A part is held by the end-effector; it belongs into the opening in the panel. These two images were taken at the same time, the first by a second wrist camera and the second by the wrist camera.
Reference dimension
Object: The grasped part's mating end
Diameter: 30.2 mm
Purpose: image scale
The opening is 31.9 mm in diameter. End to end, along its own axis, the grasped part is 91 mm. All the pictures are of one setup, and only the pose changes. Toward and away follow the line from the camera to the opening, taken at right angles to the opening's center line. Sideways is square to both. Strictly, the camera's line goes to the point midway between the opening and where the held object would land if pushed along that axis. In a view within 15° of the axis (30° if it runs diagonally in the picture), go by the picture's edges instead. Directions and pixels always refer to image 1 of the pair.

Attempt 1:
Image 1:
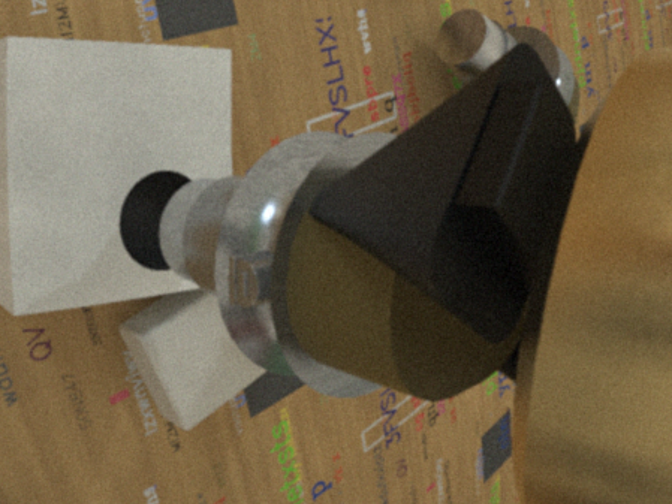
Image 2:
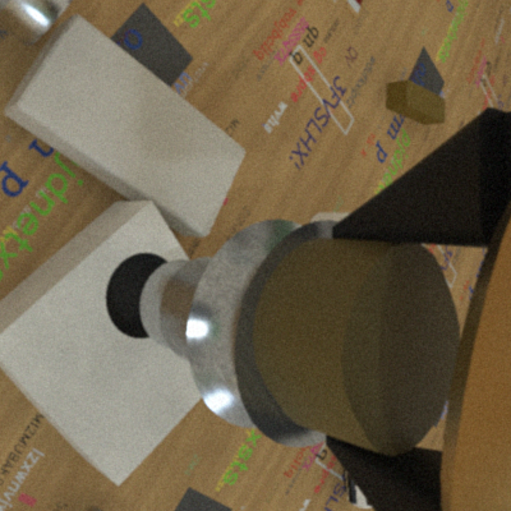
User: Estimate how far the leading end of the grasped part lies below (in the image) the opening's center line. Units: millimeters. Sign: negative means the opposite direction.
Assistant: 0.0
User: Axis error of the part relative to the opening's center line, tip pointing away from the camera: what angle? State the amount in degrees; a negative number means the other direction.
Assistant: 0
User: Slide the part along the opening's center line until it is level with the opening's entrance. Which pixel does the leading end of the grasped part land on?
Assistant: (164, 221)
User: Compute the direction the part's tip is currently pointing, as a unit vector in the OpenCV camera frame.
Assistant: [-0.60, 0.00, 0.80]

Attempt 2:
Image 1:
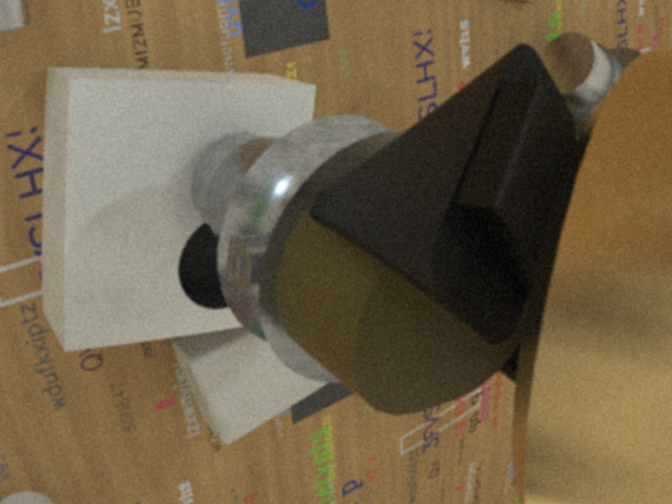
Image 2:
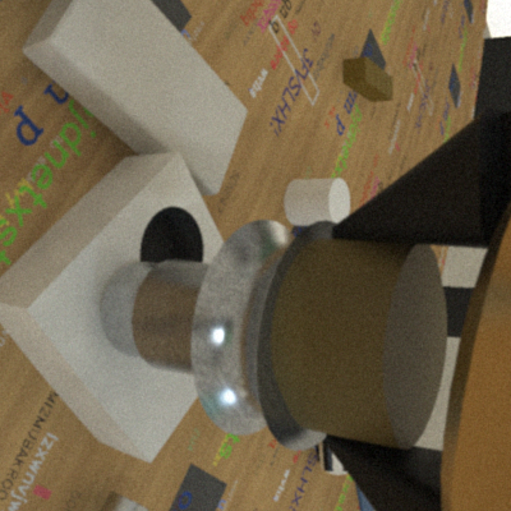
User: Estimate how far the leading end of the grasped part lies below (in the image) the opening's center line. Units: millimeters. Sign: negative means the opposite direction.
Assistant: -21.8
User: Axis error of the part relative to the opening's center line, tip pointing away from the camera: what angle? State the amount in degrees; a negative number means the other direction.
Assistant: 0
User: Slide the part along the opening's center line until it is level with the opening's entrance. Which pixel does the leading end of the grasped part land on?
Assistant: (231, 178)
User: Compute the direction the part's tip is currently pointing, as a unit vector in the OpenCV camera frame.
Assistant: [-0.46, -0.20, 0.86]

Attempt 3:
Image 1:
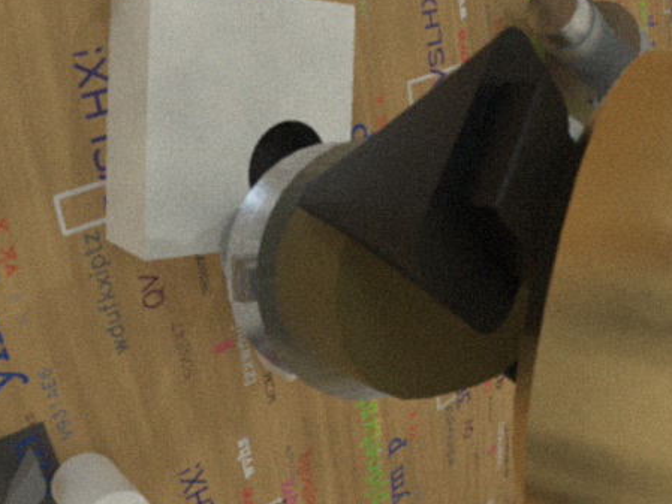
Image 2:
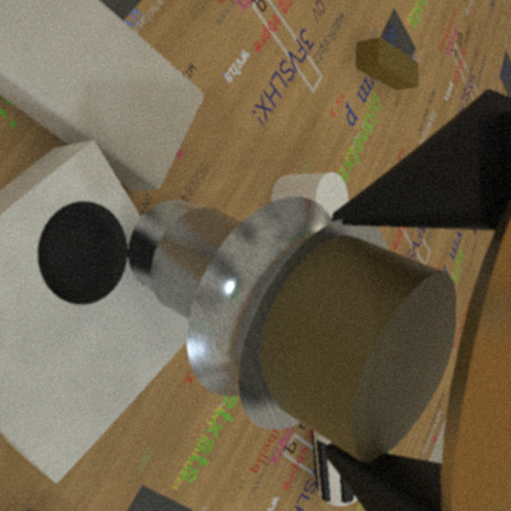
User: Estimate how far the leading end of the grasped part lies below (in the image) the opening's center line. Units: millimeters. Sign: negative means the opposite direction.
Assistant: 25.1
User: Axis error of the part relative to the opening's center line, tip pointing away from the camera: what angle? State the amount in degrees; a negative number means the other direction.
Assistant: 16
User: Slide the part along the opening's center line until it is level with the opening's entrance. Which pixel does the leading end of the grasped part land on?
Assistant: (252, 242)
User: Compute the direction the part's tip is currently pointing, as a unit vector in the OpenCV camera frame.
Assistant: [-0.35, 0.09, 0.93]

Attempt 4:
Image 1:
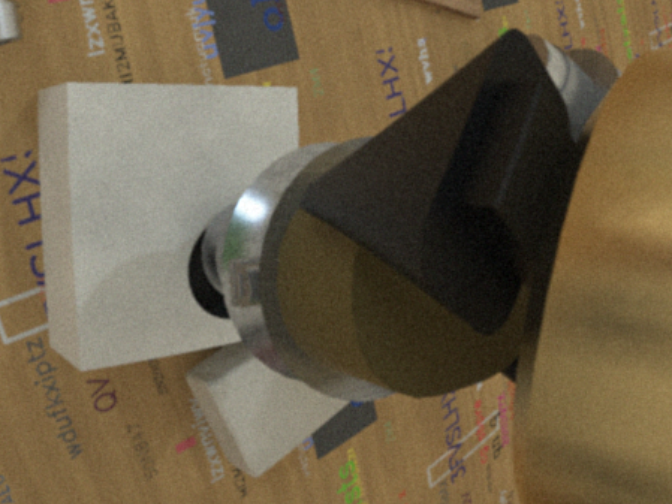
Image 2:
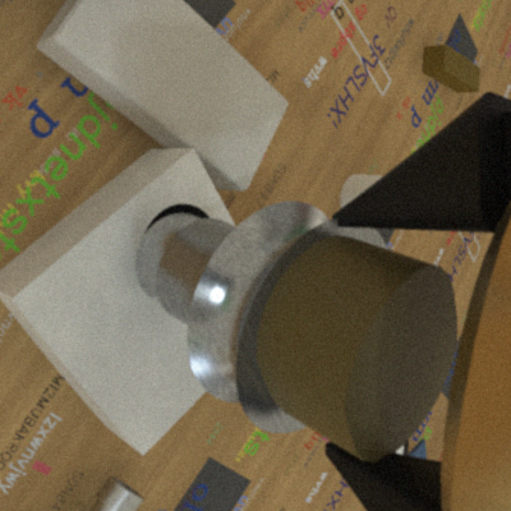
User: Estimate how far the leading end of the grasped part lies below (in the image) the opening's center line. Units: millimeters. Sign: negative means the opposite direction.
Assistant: -5.9
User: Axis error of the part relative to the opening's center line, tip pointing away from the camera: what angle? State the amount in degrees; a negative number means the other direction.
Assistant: 9
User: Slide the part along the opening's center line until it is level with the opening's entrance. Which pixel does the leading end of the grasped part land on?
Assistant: (240, 249)
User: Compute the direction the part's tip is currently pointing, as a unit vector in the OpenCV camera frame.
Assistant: [-0.43, 0.10, 0.90]
